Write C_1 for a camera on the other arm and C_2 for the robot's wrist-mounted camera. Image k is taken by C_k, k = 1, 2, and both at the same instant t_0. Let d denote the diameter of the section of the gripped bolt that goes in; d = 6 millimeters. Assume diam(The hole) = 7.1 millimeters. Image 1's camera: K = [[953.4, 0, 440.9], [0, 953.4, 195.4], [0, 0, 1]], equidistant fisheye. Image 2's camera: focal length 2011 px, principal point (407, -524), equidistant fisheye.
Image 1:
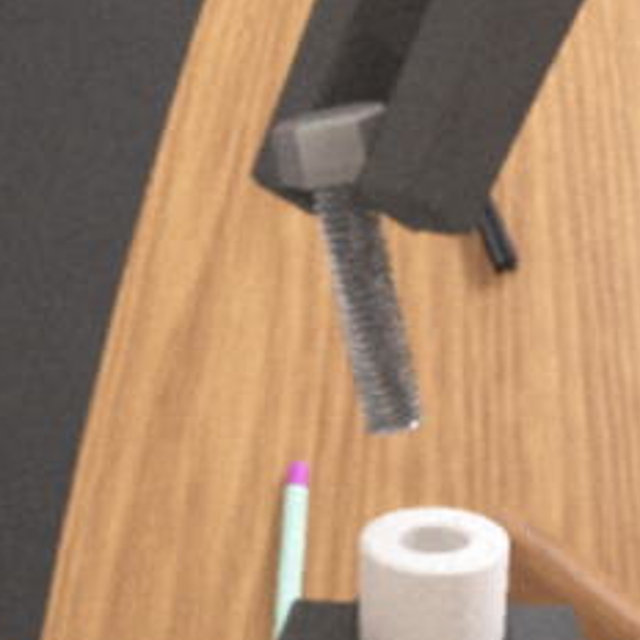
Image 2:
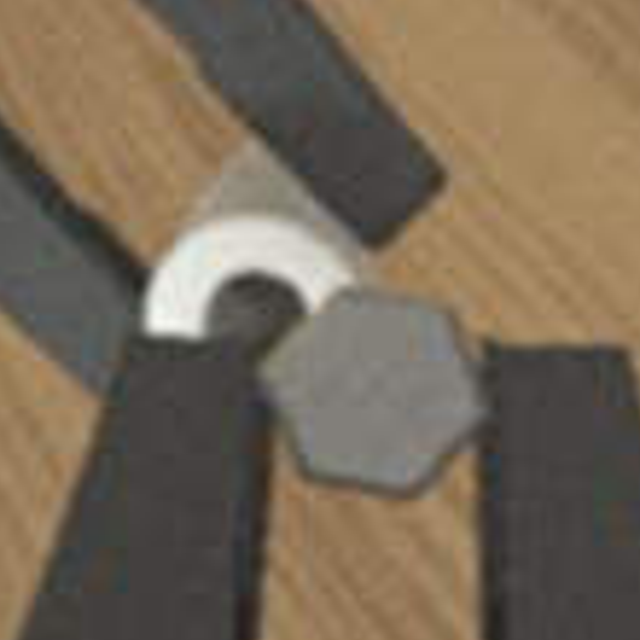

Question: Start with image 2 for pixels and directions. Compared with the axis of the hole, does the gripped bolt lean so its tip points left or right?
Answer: Left
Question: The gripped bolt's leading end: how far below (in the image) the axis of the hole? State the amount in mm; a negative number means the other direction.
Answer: 1
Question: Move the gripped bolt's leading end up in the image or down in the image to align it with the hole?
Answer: Up
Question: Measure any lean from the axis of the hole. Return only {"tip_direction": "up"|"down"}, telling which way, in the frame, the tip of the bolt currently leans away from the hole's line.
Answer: {"tip_direction": "down"}
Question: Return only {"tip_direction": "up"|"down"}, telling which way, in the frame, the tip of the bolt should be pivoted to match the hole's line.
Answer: {"tip_direction": "up"}
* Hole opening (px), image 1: (433, 536)
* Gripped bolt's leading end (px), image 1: (394, 423)
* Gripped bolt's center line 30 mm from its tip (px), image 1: (329, 121)
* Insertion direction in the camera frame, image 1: [-0.02, 1.00, 0.09]
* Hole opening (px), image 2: (255, 322)
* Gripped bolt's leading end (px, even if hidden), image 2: (358, 374)
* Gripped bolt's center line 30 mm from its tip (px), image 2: (376, 393)
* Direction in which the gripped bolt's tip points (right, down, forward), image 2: [-0.05, 0.41, 0.91]
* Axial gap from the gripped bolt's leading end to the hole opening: 10 mm
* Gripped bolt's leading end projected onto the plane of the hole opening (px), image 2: (362, 337)
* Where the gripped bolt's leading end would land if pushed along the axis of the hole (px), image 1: (393, 512)
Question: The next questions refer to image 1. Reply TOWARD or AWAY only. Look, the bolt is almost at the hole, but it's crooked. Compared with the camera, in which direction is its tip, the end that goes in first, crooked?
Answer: AWAY
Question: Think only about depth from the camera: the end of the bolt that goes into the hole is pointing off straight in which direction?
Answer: Away from the camera
